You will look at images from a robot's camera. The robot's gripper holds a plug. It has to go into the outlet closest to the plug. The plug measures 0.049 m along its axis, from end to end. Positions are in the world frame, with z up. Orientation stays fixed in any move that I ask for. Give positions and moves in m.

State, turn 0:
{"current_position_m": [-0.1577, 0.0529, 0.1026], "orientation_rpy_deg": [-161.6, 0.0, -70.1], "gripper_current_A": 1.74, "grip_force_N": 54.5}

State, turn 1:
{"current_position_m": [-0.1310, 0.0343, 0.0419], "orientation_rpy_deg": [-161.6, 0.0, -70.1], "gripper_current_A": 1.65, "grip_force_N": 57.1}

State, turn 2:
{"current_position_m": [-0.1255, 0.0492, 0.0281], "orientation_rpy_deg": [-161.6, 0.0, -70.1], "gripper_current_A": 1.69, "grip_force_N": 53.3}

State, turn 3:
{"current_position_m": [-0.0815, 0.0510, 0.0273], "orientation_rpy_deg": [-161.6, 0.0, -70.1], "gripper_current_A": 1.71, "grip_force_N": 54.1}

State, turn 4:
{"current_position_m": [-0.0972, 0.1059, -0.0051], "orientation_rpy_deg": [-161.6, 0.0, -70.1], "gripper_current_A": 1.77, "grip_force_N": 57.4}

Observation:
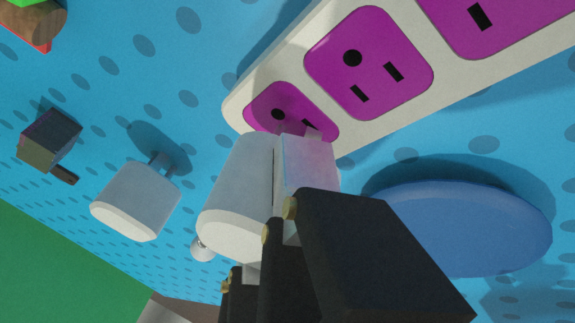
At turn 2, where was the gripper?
[-0.1255, 0.0492, 0.0281]
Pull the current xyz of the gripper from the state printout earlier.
[-0.0972, 0.1059, -0.0051]
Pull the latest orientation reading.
[-161.6, 0.0, -70.1]
